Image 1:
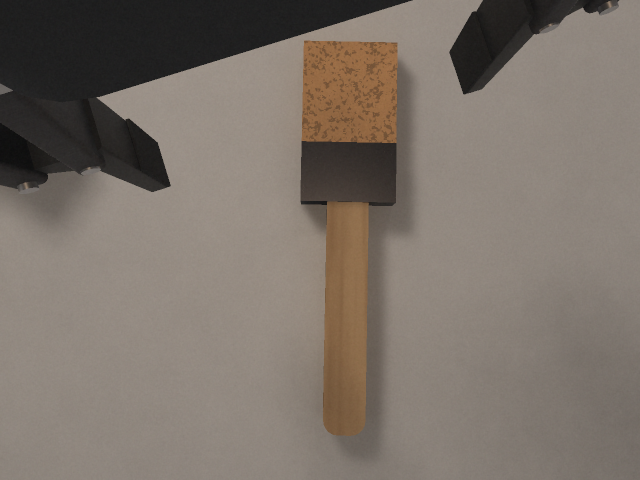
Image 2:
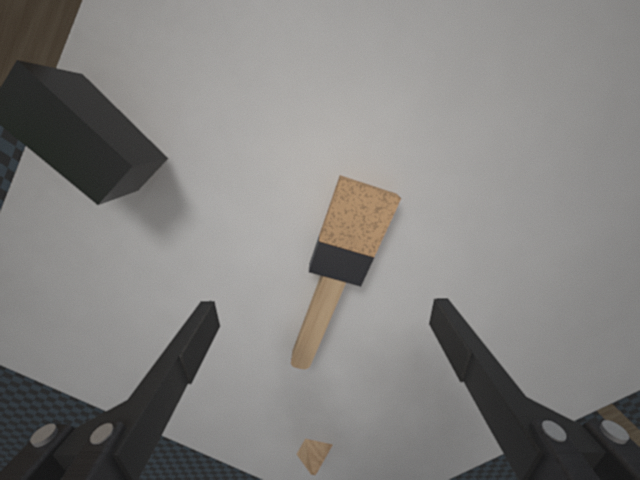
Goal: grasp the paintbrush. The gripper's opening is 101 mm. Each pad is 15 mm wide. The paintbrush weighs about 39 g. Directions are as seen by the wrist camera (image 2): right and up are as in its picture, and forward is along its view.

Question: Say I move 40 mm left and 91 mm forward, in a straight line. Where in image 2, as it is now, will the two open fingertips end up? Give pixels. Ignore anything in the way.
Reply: (213, 281) and (335, 280)

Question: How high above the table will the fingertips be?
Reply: -7 mm

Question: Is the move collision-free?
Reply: No
